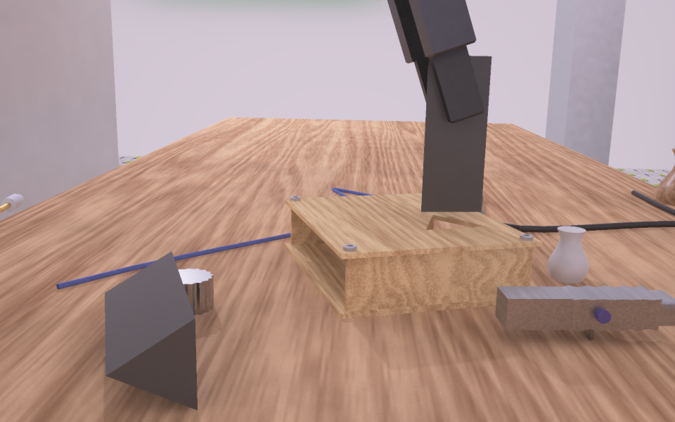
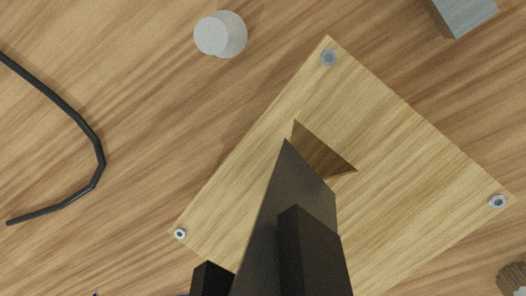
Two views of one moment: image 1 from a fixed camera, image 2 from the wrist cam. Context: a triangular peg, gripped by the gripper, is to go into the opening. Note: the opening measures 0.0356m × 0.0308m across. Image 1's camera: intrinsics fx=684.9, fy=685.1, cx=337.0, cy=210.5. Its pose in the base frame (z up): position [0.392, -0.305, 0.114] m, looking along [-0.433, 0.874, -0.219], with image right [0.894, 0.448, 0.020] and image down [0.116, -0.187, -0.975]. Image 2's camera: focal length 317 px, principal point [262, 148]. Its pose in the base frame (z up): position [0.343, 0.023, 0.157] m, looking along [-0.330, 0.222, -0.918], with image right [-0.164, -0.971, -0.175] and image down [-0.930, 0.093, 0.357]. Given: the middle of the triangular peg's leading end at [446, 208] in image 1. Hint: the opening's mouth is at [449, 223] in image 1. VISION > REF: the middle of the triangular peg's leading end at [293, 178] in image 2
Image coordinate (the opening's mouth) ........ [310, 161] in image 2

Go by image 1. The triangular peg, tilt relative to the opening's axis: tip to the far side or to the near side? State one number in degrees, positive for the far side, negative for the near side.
0
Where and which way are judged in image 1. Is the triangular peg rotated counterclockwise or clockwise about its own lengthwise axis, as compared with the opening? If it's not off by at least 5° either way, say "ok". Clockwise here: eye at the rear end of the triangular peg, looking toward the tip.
clockwise
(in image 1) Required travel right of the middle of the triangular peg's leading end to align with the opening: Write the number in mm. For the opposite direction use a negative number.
+1.8
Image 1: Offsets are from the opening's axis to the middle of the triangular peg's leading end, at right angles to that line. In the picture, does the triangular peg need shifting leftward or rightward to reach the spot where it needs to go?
It needs shifting rightward.
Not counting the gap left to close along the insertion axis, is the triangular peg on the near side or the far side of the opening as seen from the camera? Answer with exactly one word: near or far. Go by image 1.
far
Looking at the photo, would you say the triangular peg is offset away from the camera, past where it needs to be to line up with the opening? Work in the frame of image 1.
Yes
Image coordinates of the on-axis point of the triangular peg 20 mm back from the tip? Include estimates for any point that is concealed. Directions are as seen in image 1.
[448, 171]
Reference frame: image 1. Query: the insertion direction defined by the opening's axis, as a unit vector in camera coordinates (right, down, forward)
[-0.02, 0.98, 0.22]
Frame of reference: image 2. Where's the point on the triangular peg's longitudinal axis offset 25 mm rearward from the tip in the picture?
[286, 210]
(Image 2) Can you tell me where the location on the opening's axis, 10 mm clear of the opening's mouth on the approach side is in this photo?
[309, 171]
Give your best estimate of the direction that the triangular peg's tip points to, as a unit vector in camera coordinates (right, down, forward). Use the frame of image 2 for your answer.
[0.18, -0.36, 0.92]
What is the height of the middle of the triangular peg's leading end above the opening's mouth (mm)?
6.3
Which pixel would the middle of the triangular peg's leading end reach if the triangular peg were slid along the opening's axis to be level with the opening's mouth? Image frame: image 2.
[294, 172]
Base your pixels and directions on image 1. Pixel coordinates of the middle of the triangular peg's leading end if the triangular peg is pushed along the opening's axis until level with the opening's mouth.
[445, 219]
